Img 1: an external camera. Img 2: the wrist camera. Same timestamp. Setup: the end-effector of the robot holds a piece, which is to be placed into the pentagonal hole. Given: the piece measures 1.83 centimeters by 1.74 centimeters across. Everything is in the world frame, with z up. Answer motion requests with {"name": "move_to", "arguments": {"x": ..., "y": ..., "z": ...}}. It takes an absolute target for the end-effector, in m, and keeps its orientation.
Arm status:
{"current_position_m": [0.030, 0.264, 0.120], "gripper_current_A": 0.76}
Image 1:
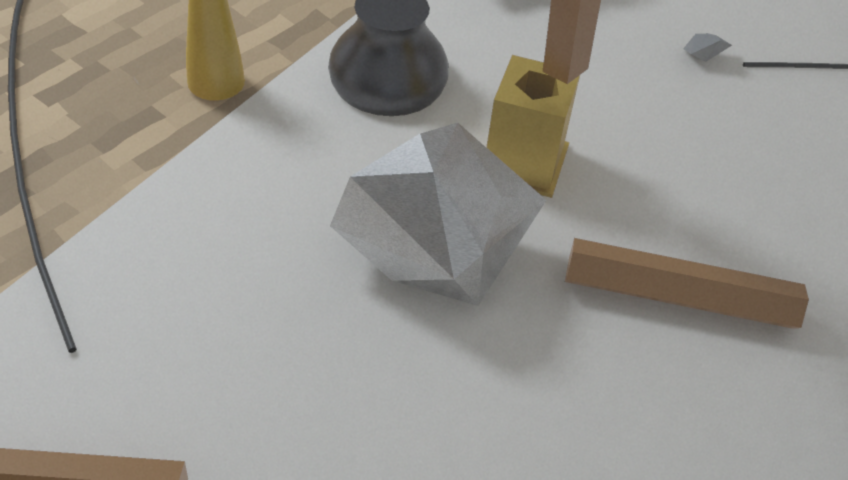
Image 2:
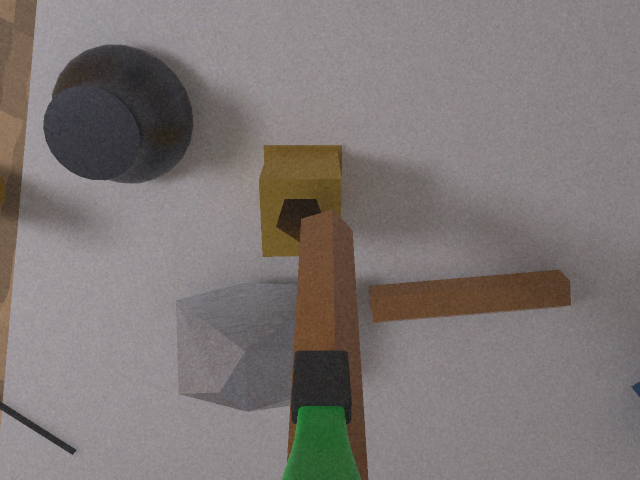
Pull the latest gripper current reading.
0.76 A

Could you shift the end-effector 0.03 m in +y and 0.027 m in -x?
{"name": "move_to", "arguments": {"x": 0.003, "y": 0.294, "z": 0.120}}
